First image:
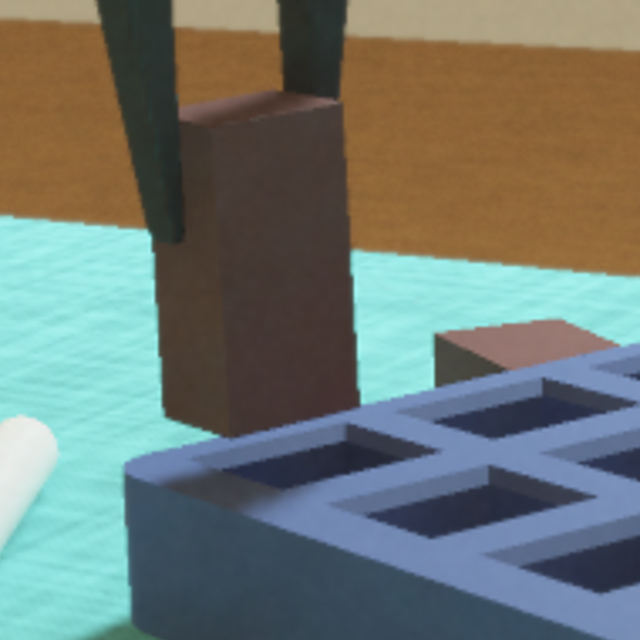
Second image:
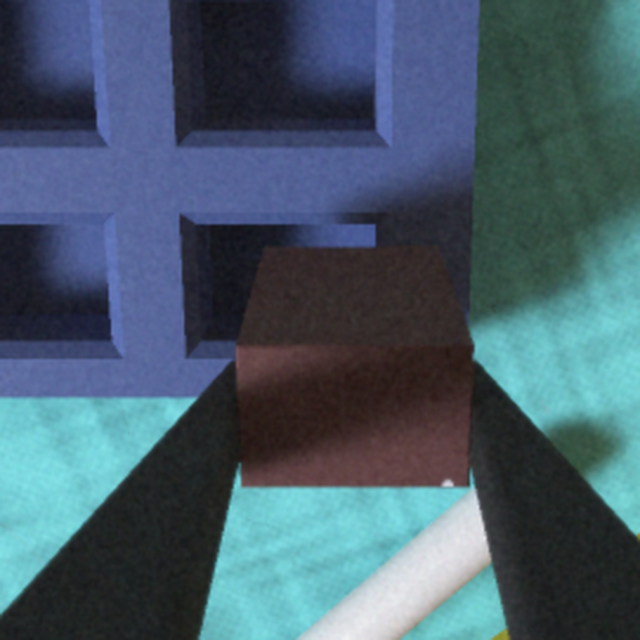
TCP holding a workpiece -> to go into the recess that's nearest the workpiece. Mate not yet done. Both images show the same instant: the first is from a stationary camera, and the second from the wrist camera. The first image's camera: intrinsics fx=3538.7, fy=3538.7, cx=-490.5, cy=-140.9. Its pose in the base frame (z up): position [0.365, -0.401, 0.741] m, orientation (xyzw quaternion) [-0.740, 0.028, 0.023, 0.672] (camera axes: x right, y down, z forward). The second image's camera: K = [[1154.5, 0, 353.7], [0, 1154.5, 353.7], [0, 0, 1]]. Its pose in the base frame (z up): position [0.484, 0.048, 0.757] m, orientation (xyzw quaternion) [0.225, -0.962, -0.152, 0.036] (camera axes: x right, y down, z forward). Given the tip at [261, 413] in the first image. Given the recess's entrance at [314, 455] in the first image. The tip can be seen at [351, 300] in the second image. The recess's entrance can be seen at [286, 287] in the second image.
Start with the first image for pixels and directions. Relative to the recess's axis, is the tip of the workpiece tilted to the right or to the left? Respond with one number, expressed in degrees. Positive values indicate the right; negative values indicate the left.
0
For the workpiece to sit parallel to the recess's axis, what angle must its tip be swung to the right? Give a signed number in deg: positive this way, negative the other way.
0
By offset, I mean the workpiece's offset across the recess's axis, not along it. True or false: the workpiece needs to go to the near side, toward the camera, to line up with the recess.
False
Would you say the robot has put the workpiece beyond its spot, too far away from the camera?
No
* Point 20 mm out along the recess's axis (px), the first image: [307, 316]
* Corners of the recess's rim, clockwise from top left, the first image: [205, 458], [343, 427], [424, 451], [283, 484]
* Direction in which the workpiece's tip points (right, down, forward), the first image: [0.08, 0.99, 0.10]
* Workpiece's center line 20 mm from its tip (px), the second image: [352, 345]
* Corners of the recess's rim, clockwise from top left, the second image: [194, 226], [376, 226], [375, 345], [199, 345]
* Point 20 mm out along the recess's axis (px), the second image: [277, 328]
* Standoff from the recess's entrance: 7.7 mm
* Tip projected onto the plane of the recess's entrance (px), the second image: [351, 286]
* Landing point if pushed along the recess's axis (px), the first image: [264, 467]
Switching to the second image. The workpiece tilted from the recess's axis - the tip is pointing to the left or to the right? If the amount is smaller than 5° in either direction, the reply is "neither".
neither
